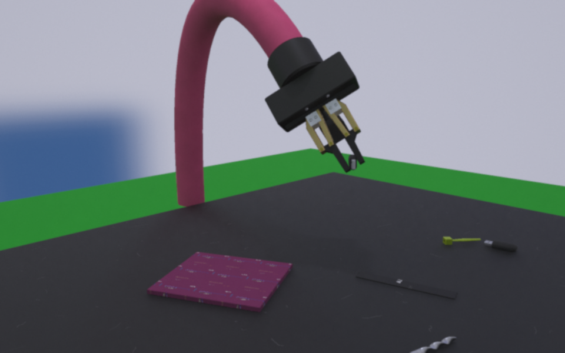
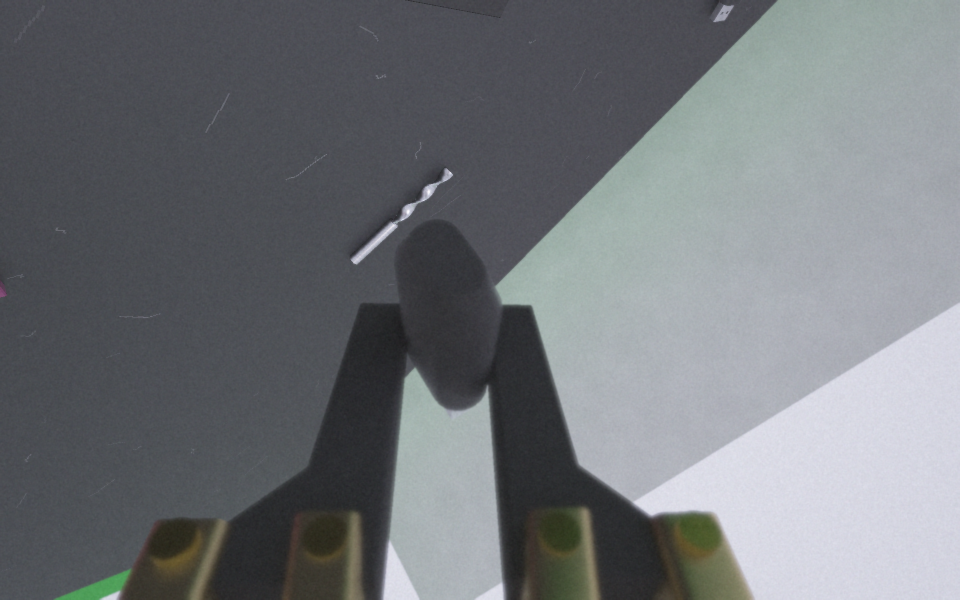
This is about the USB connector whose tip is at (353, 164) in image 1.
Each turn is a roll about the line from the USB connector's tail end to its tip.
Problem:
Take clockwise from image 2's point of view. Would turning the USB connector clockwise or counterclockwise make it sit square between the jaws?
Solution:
clockwise
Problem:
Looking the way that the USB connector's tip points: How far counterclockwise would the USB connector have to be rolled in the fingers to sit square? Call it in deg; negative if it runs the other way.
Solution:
-31
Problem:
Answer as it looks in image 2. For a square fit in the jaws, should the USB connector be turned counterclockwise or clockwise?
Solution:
clockwise
